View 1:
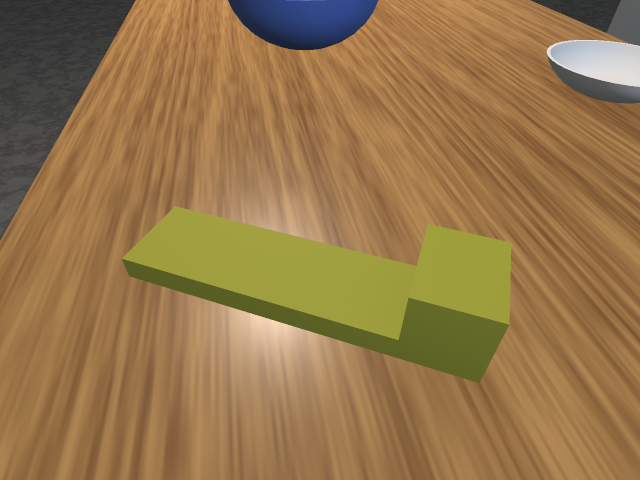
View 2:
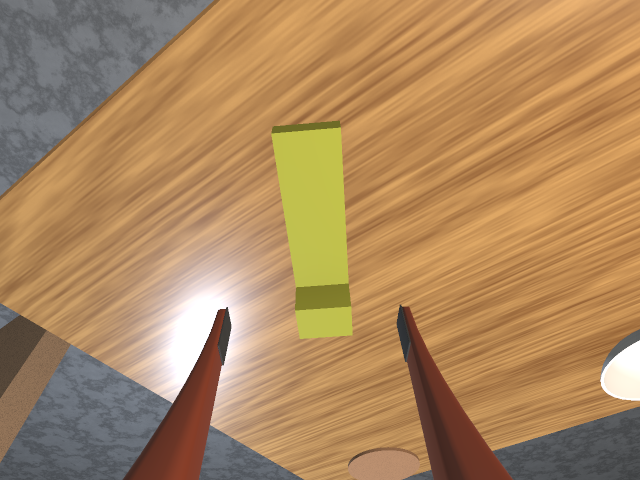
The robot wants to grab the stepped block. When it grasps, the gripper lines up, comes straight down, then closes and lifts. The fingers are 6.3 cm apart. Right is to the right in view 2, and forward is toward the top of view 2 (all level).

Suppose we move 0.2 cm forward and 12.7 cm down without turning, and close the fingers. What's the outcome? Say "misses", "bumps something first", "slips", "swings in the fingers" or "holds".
misses

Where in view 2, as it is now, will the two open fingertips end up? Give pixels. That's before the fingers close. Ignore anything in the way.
(261, 161) and (361, 160)
